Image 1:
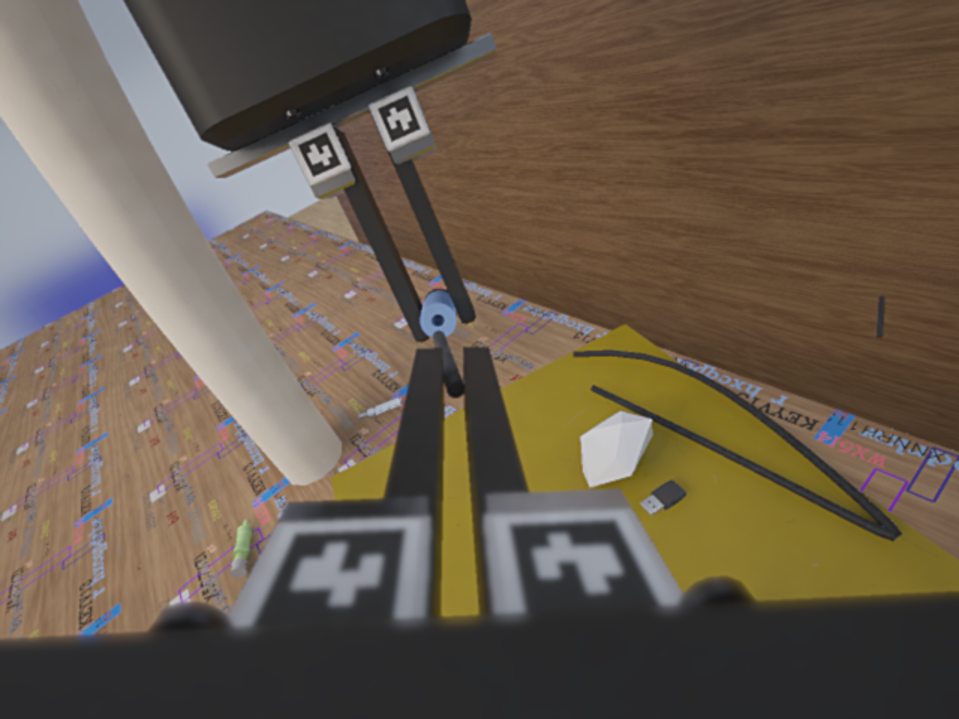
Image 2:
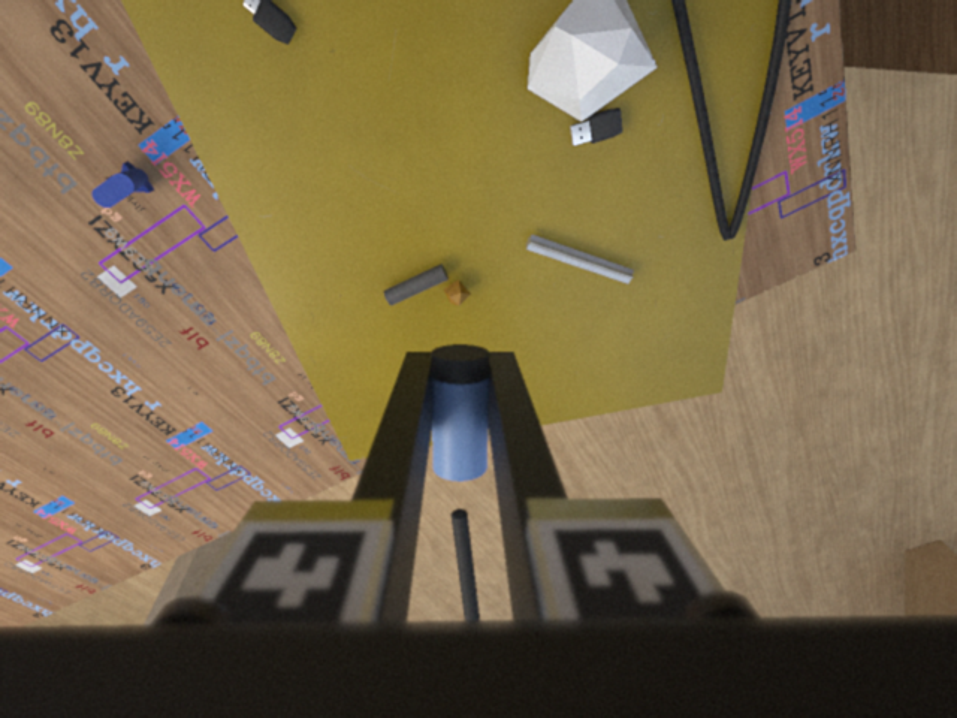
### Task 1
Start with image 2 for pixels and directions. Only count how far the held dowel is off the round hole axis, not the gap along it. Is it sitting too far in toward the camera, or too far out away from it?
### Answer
Too far out away from it
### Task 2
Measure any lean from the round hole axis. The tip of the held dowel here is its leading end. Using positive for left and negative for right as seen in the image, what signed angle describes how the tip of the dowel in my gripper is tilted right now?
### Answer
6°
